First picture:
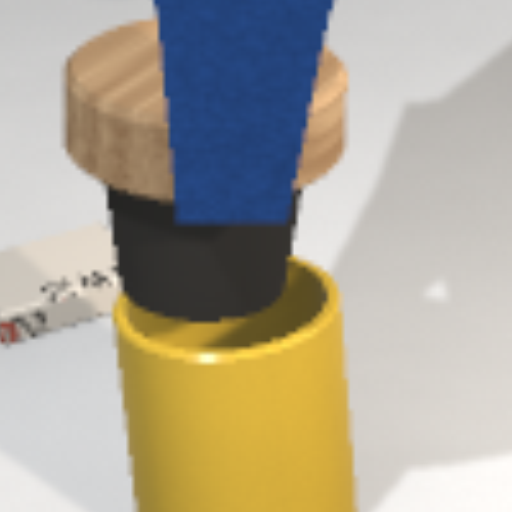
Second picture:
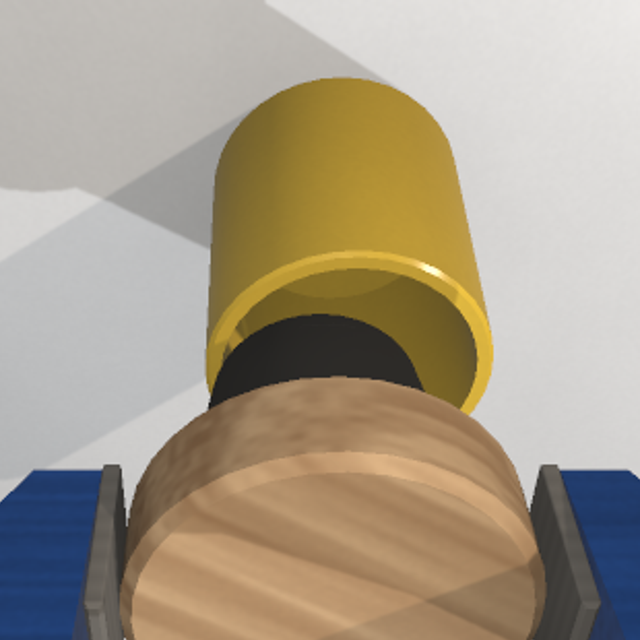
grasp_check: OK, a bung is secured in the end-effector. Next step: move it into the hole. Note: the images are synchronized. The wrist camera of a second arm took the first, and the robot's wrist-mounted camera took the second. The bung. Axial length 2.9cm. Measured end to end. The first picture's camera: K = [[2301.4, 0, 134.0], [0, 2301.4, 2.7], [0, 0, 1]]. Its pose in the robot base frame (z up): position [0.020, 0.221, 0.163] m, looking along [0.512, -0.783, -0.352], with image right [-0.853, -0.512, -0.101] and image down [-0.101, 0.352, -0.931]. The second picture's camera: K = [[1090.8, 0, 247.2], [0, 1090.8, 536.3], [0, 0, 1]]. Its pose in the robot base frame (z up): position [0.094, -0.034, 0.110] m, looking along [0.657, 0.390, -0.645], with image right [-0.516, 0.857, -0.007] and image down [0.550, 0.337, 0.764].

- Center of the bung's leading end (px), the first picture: (202, 281)
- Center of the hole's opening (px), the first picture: (225, 300)
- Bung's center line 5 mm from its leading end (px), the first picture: (202, 244)
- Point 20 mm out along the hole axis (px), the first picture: (210, 149)
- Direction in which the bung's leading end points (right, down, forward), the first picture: [0.00, 0.93, 0.36]
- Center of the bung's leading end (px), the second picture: (315, 403)
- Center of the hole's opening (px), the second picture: (348, 374)
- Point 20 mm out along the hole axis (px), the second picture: (360, 533)
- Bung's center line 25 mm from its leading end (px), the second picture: (329, 590)
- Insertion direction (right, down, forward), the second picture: [0.01, -0.76, 0.64]
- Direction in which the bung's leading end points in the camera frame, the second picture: [0.00, -0.69, 0.72]
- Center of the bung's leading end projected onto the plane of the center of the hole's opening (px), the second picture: (315, 394)
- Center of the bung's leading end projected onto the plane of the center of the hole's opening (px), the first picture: (203, 290)
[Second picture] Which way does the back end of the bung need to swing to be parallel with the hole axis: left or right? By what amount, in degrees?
Left, 1°
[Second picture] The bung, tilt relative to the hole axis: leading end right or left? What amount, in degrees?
Left, 1°
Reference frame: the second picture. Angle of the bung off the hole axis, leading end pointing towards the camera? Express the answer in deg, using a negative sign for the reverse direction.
-6
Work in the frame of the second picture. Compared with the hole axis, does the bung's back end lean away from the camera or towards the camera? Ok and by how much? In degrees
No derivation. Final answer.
Towards, 6°
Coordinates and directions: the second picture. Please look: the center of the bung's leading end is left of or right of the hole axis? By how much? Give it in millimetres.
Left, 3.3 mm
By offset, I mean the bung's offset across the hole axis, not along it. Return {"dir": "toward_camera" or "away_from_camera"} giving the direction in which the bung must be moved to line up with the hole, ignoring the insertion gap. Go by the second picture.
{"dir": "toward_camera"}
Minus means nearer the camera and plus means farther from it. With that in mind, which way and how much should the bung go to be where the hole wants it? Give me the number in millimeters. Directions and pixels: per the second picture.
-2.3 mm
